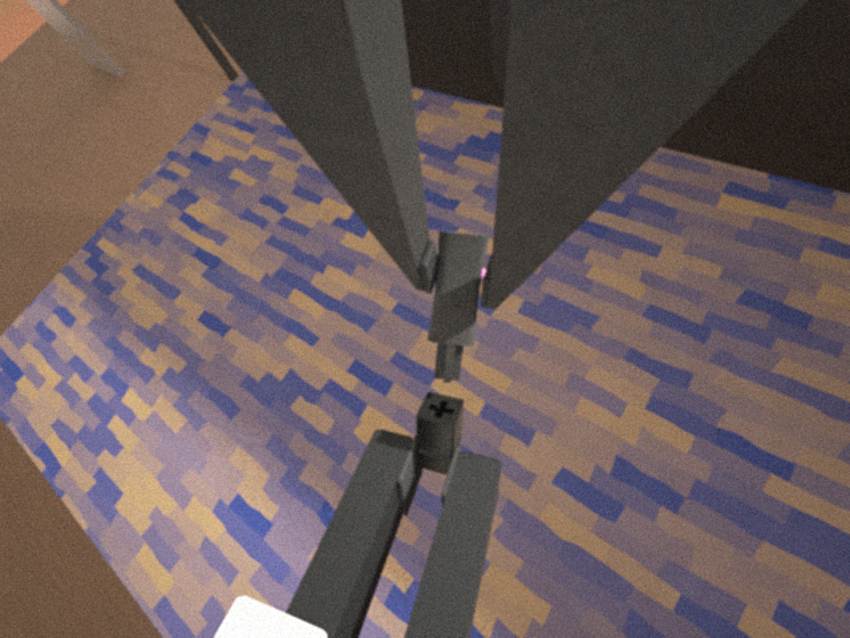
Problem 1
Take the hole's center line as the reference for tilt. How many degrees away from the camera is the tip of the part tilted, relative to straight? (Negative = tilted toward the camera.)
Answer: -17°

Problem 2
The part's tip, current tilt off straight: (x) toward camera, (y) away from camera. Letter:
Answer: x

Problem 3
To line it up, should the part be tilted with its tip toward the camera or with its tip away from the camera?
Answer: Tilt it 17° with its tip away from the camera.

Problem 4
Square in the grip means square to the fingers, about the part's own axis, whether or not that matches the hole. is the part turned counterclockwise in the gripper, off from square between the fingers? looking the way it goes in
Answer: yes

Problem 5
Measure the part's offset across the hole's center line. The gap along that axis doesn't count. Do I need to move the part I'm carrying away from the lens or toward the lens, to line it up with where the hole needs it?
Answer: I need to move it toward the lens.

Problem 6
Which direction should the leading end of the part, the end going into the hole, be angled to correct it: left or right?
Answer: right

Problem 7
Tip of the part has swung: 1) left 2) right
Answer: 1

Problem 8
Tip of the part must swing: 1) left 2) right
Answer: 2

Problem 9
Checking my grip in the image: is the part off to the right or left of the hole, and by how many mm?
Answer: Right, 1.5 mm

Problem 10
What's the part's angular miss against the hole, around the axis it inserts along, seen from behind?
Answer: 18 degrees counterclockwise
